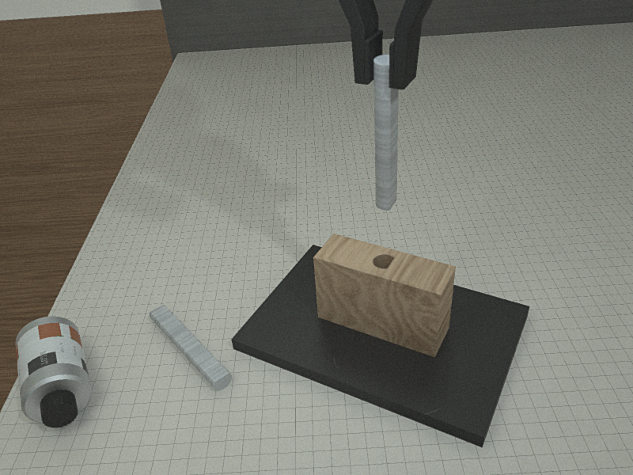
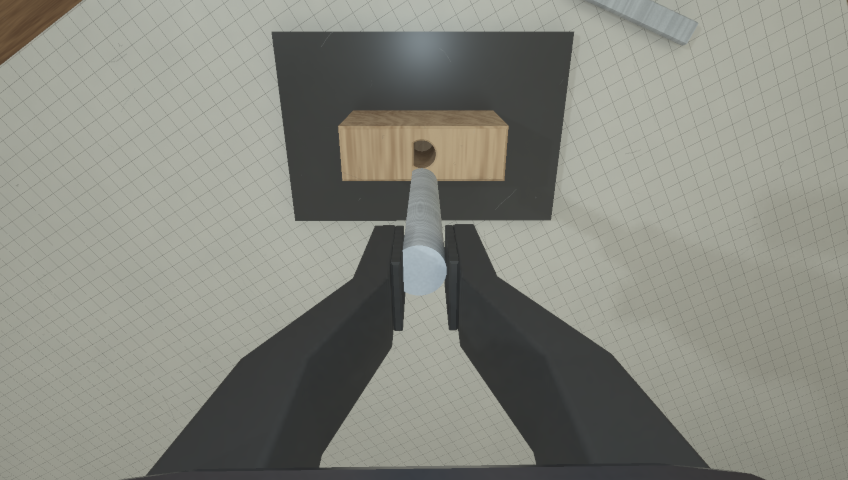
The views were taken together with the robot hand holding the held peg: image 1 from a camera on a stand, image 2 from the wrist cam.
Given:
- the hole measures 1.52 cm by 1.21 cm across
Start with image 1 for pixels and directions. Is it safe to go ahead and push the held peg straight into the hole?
No. Tilt the held peg's tail end 3° away from the viewer, pivoting on its leading end. Shift the held peg 0.1 cm to the left and 0.3 cm toward the viewer. Then guide it straight in.
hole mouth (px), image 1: (384, 260)
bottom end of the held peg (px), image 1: (387, 203)
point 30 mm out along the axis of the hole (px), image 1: (384, 223)
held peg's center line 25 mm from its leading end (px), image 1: (387, 169)
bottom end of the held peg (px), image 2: (421, 183)
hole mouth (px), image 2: (421, 154)
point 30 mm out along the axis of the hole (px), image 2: (421, 169)
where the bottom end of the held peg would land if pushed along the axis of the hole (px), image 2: (421, 160)
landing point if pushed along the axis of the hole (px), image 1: (386, 258)
